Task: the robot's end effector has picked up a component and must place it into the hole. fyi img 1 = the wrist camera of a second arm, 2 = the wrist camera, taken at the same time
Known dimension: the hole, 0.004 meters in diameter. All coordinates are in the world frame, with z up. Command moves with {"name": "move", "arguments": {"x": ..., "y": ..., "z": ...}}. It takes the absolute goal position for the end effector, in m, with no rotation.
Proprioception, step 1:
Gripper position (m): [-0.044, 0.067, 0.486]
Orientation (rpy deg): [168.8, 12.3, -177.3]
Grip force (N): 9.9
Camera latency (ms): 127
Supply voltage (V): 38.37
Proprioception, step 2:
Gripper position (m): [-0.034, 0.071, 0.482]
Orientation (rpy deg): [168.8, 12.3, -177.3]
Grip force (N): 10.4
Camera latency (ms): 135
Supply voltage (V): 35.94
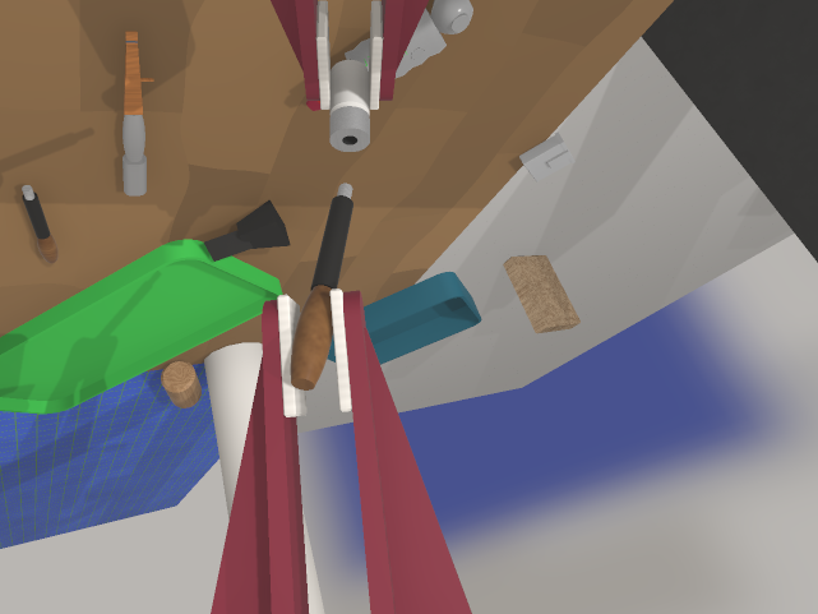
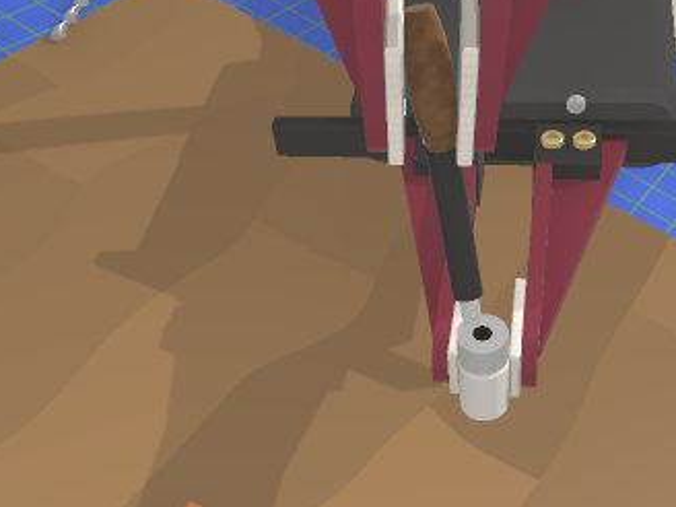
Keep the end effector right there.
{"name": "move", "arguments": {"x": -0.034, "y": 0.071, "z": 0.482}}
